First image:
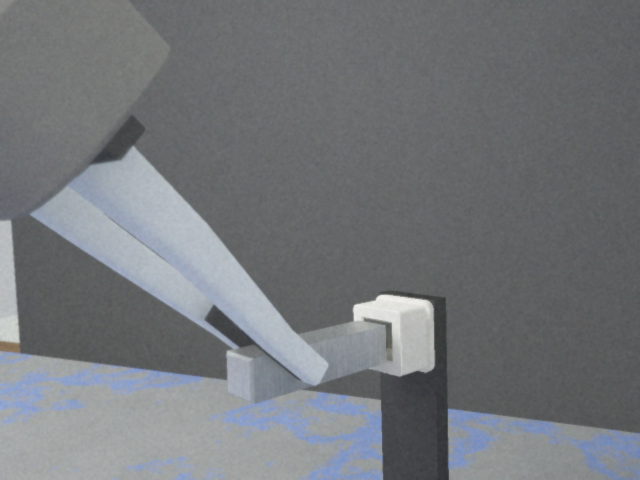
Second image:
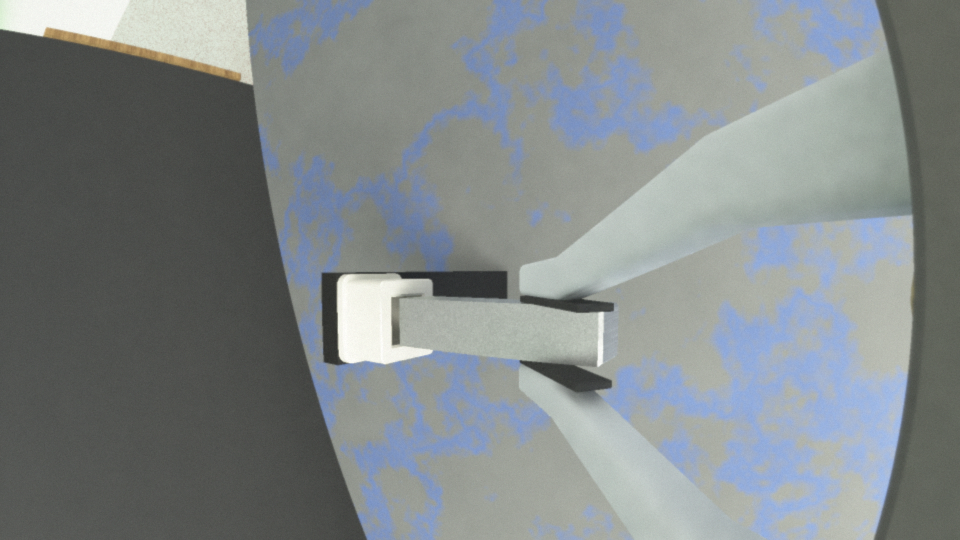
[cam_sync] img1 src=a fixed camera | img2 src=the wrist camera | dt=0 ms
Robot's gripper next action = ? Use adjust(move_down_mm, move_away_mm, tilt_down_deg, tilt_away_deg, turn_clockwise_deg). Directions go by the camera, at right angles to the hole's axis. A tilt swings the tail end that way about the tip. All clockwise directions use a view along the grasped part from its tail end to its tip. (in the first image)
adjust(-0.1, 0.0, 0, 0, 0)
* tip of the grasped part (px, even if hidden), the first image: [373, 340]
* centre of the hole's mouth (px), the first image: [376, 339]
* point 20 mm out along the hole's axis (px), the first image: [345, 348]
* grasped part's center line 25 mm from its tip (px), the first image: [333, 351]
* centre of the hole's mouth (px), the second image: [408, 319]
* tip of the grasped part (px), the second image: [412, 320]
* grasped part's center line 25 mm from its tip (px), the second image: [470, 324]
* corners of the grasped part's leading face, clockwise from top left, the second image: [399, 301], [425, 298], [425, 337], [399, 342]
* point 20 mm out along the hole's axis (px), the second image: [453, 323]
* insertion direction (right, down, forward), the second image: [-0.85, 0.00, 0.53]
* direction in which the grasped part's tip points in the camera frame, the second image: [-0.85, 0.00, 0.53]
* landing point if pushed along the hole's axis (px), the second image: [409, 319]
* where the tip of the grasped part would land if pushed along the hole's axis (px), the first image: [376, 339]
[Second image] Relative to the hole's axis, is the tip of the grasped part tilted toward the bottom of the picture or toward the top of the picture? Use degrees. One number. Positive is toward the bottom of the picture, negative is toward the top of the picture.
0
